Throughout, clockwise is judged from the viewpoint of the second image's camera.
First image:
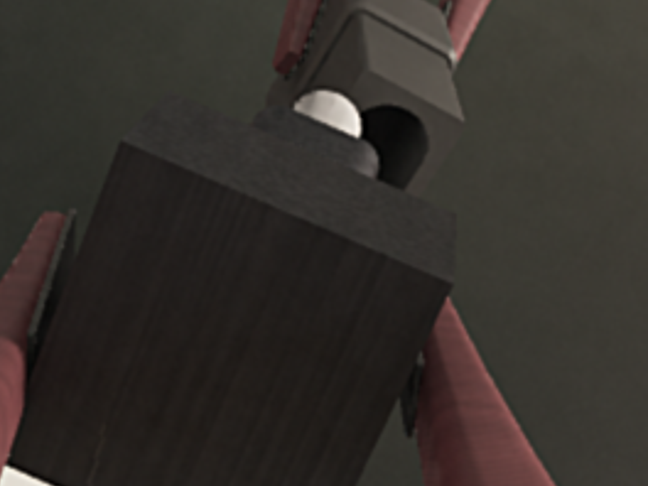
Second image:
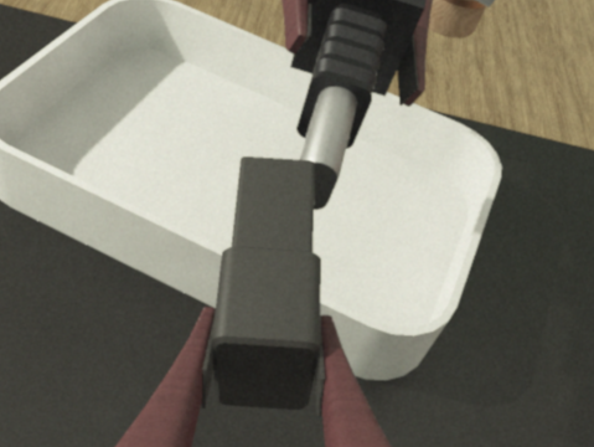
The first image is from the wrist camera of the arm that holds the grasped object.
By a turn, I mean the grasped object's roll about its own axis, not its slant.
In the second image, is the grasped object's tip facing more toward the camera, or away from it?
Toward

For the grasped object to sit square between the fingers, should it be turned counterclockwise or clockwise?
Clockwise
